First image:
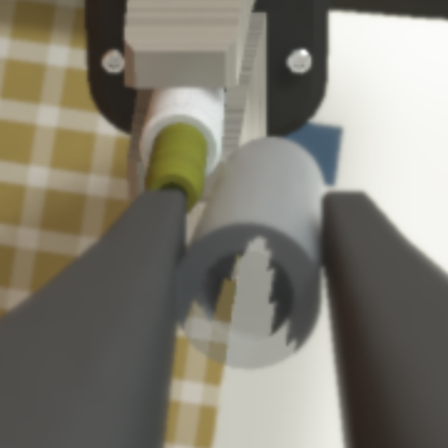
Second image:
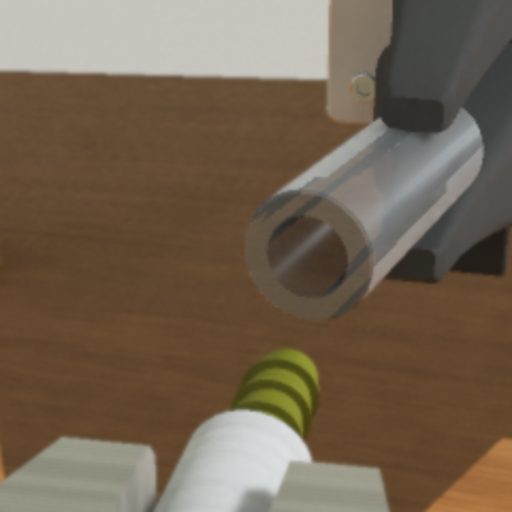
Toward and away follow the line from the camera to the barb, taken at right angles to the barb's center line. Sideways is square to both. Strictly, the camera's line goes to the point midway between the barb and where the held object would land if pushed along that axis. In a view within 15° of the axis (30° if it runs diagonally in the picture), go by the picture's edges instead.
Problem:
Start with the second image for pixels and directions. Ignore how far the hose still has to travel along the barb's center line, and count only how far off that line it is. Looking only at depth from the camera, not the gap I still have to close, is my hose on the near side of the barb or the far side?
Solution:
It's on the near side.

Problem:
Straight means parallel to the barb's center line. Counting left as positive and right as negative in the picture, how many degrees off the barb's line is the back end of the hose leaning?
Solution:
-10.3°

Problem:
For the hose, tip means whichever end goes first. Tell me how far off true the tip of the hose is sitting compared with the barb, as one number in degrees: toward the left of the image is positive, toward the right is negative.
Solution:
10.3°

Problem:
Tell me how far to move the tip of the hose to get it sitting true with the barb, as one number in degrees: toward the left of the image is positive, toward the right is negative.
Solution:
-10.3°
